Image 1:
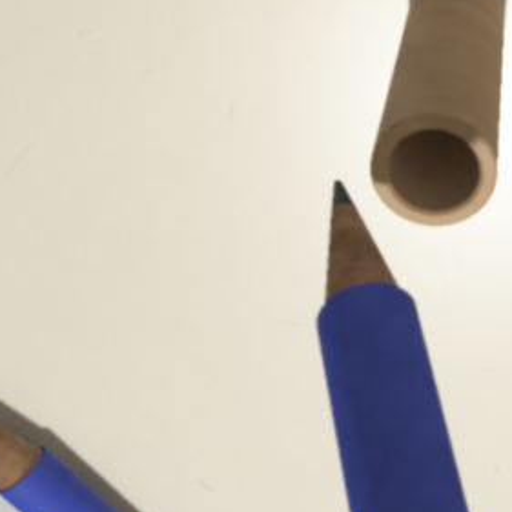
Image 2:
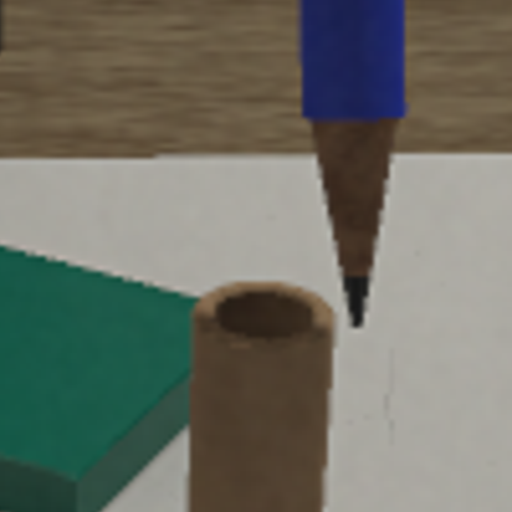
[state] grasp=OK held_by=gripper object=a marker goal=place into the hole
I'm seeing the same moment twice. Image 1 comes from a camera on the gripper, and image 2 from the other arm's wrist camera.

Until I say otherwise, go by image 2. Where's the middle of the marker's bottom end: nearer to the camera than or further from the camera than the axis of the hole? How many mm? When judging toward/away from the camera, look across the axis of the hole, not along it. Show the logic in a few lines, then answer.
Image 2: leading end at (356, 326), hole at (264, 312)
Image 1: leading end at (337, 183), hole at (433, 172)
Let g be the gap along the axis, d the offset away from image 2's camera, and s the offset to the right in image 2
s ≈ 11.5 mm
In image 2 it looks -1.1 mm out along the axis: 0.88 g + 0.47 d - 0.01 s = -1.1
In image 1 it looks -12.8 mm across the axis (right is positive): 0.65 d - 0.76 s = -12.8
Solving: g = 2.2 mm, d = -6.2 mm
=> nearer, 6.2 mm

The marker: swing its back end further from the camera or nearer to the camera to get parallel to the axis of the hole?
nearer

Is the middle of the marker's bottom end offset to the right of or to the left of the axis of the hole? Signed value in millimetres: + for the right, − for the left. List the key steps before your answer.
Leading end at (356, 326), hole at (264, 312)
Gap along the axis ≈ 2.1 mm
Pushed straight in, it lands at (355, 341)
Its miss has a component of 92.8 px to the right
Scale that way ≈ 8.07 px/mm
Offset = 92.8 / 8.07 = 11.5 mm
=> 11.5
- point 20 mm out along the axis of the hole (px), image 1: (423, 244)
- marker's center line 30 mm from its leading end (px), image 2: (353, 76)
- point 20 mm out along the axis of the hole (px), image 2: (271, 164)
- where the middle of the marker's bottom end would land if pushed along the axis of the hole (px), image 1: (339, 175)

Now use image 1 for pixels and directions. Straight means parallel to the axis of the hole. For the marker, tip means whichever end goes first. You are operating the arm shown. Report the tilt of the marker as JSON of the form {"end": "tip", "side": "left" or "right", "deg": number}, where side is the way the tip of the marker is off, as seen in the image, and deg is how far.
{"end": "tip", "side": "left", "deg": 18}

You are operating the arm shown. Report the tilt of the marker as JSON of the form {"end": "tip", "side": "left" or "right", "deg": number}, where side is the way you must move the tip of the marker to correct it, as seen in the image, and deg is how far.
{"end": "tip", "side": "right", "deg": 18}
